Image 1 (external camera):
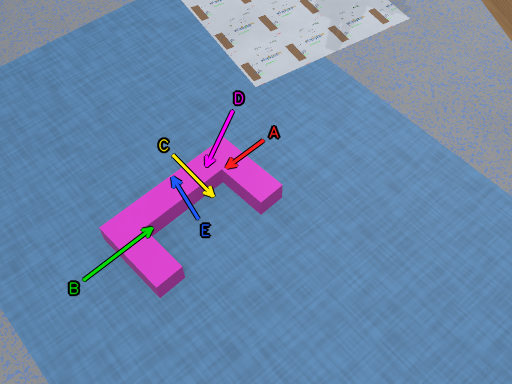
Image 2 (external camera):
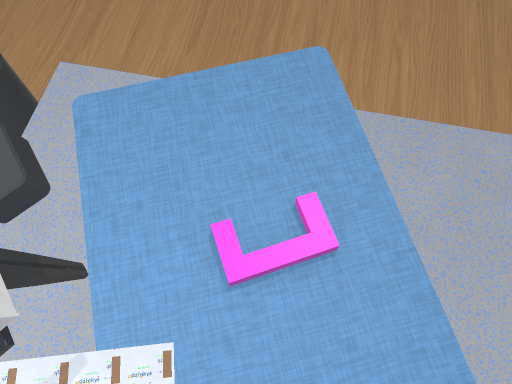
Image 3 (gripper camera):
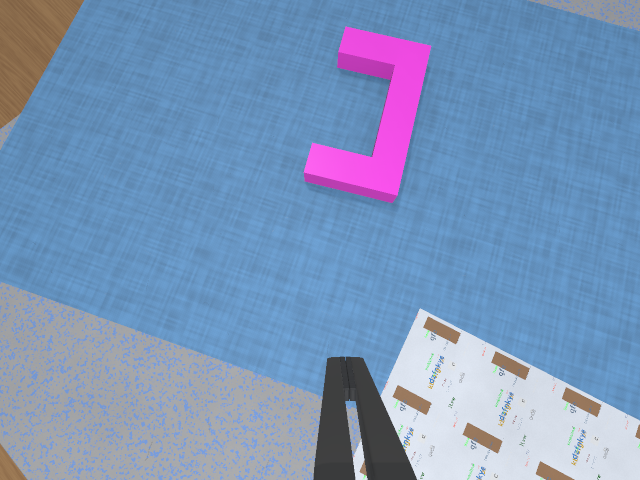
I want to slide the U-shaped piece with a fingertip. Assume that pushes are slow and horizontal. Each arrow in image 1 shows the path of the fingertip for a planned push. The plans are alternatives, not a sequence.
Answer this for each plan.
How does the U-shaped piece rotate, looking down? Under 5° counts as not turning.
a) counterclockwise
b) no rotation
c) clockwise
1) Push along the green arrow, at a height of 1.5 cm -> b
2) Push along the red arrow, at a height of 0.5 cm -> b
